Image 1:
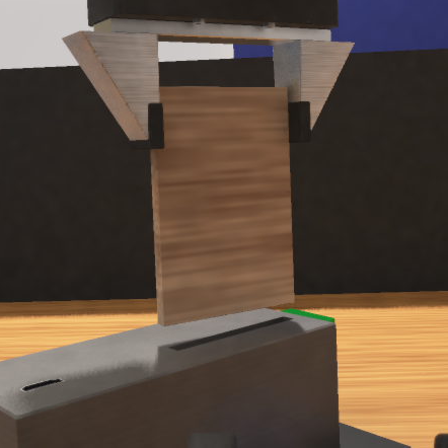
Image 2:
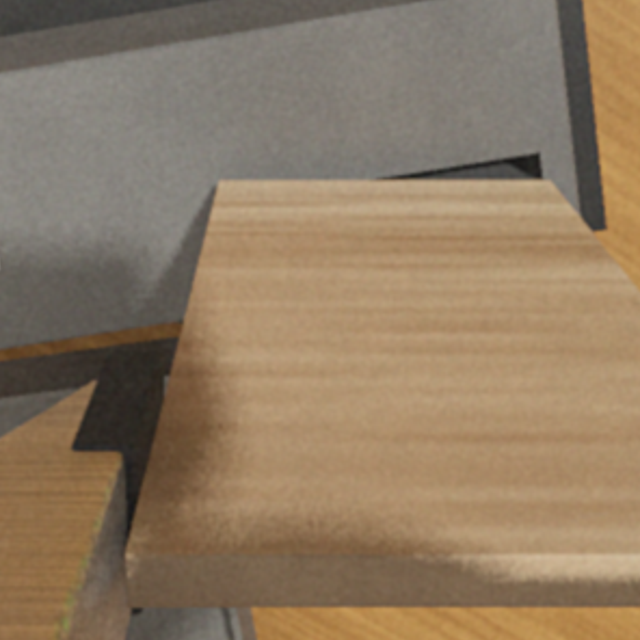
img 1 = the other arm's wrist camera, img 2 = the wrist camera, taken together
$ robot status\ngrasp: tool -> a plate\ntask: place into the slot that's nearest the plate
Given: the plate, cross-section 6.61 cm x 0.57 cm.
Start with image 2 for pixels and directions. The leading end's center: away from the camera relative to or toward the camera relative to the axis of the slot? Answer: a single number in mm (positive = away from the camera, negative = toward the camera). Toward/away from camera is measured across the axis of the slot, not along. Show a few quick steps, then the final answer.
Image 2: leading end at (384, 193), slot at (382, 193)
Image 1: leading end at (229, 312), slot at (234, 332)
Let g be the gap along the axis, d the offset away from image 2's camera, and s the offset to the right in image 2
s ≈ 0.3 mm
In image 2 it looks 0.1 mm out along the axis: 0.37 g + 0.93 d = 0.1
In image 1 it looks 8.3 mm out along the axis: 0.97 g - 0.18 d + 0.19 s = 8.3
Solving: g = 7.9 mm, d = -3.0 mm
So: -3.0
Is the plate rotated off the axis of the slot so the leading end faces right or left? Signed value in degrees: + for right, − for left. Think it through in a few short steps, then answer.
Leading end at (384, 193)
50 mm back along its center line: (418, 320)
If it were straight, that would be at (418, 320)
The difference has a component of 0.0 px left
At about 6.95 px/mm, that's 0.0 / 6.95 = 0.0 mm
Its rear end leans asin(0.0 / 50) = 0° that way
So: 0
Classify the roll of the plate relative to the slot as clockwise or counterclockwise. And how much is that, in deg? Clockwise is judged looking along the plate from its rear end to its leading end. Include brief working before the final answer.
Across its leading end, its midline runs from (219, 193) to (549, 193)
Matched to the slot, that would run from (222, 219) to (548, 166)
So it's rolled about 10° clockwise
So: Clockwise, 10°
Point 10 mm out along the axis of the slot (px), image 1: (233, 309)
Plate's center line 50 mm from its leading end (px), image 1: (224, 197)
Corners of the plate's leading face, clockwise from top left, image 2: (219, 180), (550, 180), (548, 206), (220, 206)
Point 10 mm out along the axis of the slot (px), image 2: (387, 211)
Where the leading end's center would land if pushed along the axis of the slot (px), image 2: (380, 179)
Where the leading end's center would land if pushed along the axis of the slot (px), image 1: (229, 331)
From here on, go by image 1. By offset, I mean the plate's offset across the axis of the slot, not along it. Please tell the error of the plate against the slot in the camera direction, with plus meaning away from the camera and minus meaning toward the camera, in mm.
+2.4 mm
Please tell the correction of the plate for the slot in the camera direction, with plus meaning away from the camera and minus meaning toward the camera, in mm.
-2.4 mm
